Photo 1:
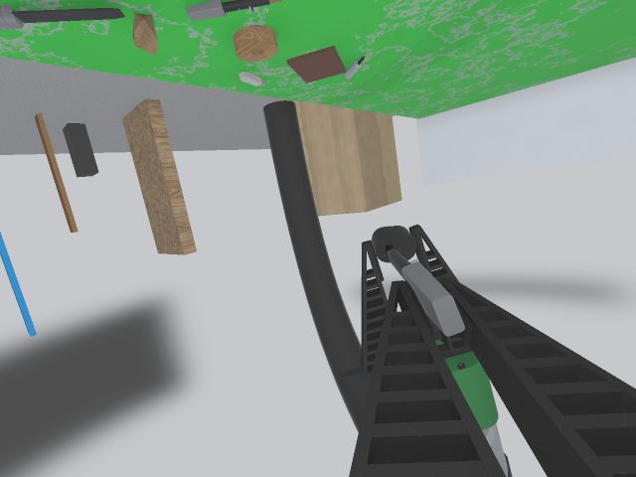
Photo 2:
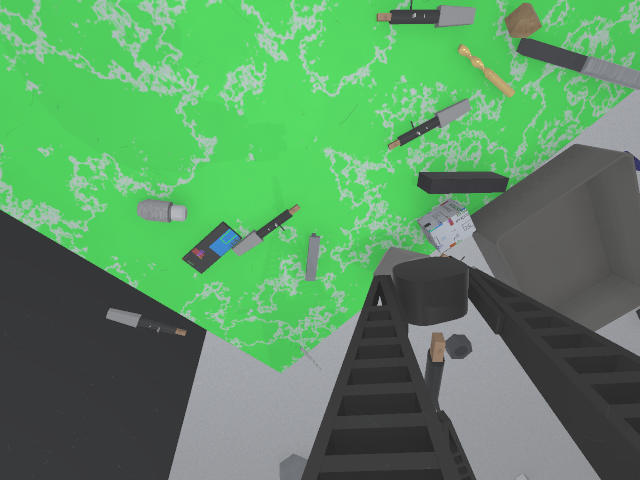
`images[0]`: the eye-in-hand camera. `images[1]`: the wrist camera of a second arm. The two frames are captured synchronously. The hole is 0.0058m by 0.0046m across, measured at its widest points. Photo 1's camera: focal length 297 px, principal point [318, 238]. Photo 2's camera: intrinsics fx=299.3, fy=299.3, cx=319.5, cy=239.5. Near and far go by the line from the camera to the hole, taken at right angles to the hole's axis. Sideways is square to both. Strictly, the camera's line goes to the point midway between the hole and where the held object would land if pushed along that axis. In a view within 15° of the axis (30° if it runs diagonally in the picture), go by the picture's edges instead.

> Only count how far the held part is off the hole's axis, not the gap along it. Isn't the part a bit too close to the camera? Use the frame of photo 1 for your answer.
Yes

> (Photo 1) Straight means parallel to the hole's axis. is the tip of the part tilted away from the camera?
yes

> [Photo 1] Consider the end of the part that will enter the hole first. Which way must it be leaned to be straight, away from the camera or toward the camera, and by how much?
Toward the camera, 13°
